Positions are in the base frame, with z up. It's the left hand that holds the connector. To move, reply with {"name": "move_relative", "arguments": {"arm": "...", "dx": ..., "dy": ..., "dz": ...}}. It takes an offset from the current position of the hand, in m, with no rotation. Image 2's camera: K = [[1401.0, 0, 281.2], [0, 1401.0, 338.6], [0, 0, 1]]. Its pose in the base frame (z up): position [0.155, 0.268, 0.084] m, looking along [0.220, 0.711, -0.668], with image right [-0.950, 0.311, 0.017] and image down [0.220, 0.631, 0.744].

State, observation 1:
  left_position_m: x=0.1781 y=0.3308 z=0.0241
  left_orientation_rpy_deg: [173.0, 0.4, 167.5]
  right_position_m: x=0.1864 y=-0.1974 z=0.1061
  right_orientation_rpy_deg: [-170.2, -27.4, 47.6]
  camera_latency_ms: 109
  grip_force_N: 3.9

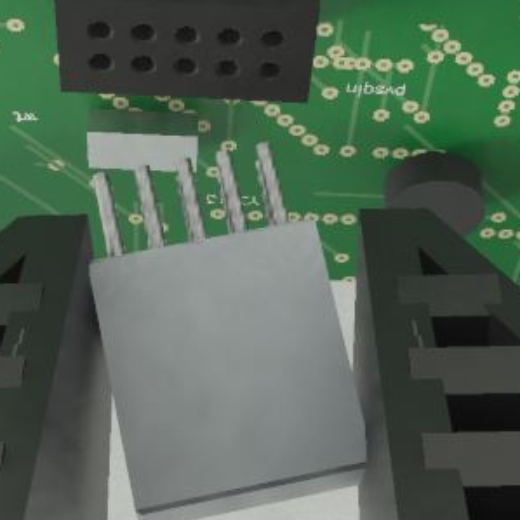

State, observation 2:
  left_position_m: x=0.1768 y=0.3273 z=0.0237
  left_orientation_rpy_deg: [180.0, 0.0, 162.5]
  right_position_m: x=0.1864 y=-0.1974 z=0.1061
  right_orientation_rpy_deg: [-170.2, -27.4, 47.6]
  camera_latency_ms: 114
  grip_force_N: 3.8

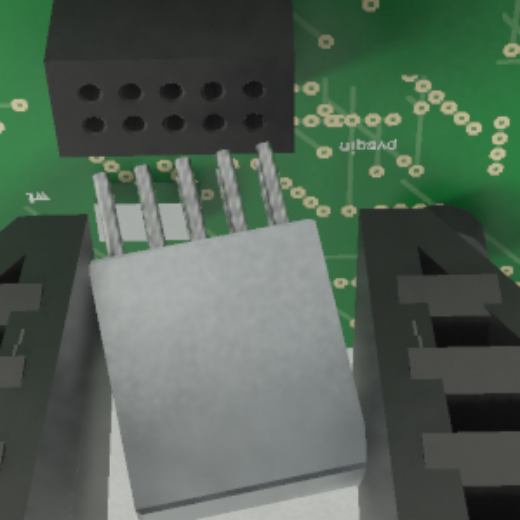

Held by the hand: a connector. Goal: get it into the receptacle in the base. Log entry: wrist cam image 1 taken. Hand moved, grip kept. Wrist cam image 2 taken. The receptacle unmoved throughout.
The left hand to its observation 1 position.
{"name": "move_relative", "arguments": {"arm": "left", "dx": 0.0013, "dy": 0.0035, "dz": 0.0004}}

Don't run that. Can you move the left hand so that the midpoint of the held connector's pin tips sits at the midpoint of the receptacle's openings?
{"name": "move_relative", "arguments": {"arm": "left", "dx": -0.0001, "dy": -0.0021, "dz": -0.0034}}

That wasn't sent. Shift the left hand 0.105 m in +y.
{"name": "move_relative", "arguments": {"arm": "left", "dx": 0.0000, "dy": 0.1050, "dz": 0.0000}}
